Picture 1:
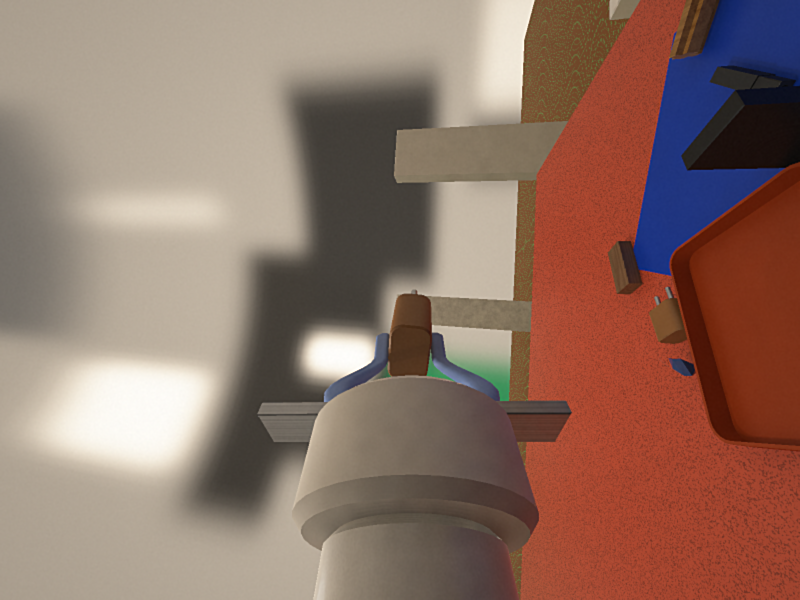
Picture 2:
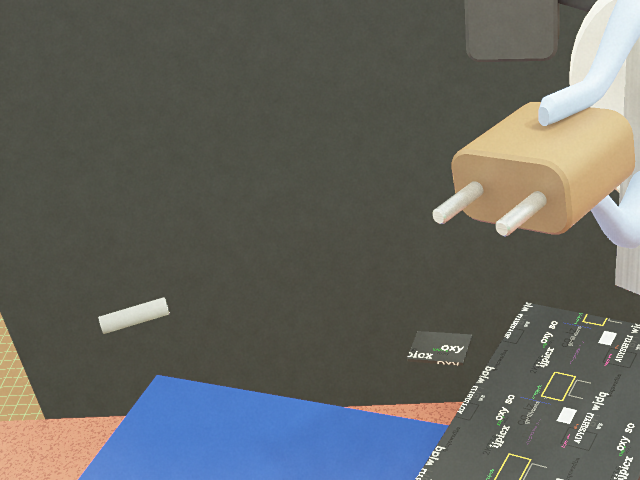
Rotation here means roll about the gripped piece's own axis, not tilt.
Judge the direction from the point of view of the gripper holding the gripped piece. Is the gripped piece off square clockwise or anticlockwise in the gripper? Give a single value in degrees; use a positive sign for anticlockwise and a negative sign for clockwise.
-5
